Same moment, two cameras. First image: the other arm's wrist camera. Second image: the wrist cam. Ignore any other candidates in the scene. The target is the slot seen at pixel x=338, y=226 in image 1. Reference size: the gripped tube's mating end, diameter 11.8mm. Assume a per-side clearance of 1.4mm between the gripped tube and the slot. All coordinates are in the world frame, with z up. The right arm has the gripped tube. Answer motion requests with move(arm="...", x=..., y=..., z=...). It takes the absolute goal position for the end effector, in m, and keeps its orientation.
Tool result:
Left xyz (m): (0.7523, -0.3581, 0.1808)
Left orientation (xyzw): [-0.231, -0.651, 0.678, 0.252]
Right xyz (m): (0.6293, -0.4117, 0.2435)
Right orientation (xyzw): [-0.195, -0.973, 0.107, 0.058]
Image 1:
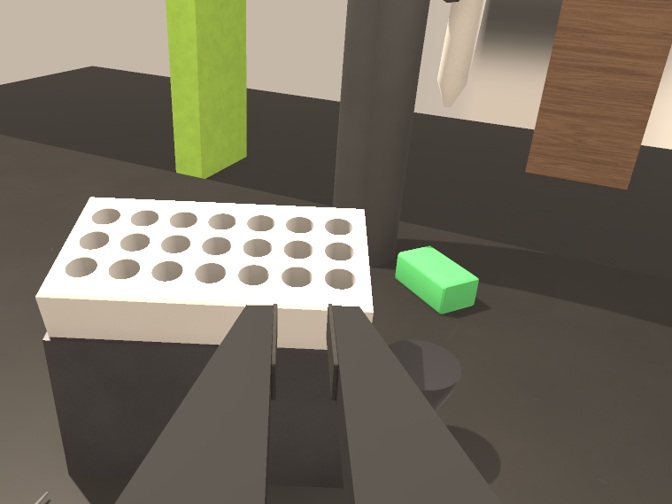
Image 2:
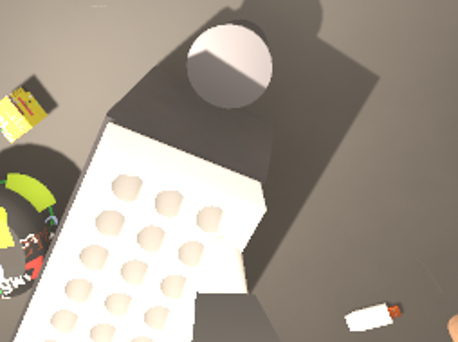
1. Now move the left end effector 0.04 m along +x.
move(arm="left", x=0.7923, y=-0.3581, z=0.1808)
